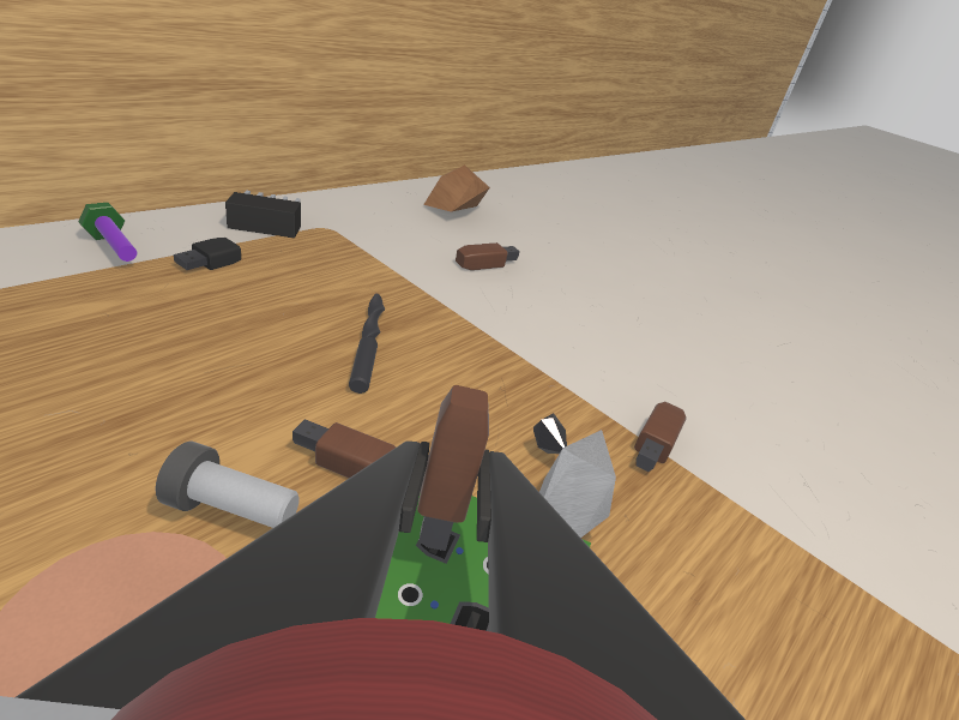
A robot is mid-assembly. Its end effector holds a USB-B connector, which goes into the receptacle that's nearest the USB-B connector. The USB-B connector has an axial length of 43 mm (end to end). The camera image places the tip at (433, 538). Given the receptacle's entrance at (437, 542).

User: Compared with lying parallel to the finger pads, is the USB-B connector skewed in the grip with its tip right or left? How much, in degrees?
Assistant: Left, 6°
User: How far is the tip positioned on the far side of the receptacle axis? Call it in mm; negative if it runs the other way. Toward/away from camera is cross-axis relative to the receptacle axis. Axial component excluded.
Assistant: -3.2
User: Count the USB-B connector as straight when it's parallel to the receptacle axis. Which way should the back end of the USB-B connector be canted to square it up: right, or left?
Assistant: It should be canted left.
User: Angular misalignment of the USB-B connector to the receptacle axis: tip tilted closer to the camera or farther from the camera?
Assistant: Closer
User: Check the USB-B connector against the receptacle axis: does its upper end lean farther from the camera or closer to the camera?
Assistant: Farther
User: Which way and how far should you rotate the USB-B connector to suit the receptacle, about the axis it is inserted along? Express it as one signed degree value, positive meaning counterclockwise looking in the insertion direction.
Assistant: -16°
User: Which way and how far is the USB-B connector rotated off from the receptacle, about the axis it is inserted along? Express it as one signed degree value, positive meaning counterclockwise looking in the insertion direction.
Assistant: +16°
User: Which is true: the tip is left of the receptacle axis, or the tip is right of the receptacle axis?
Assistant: Left
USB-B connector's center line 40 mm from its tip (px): (466, 409)
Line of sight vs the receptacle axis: 38°
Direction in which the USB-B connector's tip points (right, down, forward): [-0.23, 0.89, 0.39]
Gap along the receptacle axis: 5.3 mm
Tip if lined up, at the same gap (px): (439, 529)
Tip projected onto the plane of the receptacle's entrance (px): (430, 550)
